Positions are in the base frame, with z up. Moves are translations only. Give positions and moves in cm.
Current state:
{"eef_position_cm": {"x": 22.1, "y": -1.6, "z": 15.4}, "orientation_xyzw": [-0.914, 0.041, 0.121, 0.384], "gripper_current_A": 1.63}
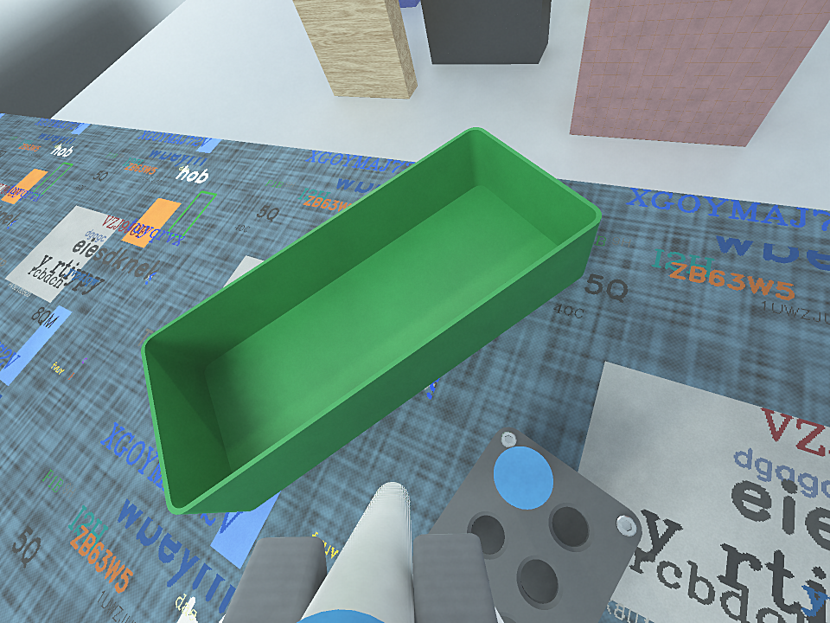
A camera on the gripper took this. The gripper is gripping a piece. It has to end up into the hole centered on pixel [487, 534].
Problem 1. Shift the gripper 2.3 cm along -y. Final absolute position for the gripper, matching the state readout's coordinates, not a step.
{"x": 22.1, "y": -3.9, "z": 15.4}
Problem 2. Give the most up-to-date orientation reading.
[-0.914, 0.041, 0.121, 0.384]
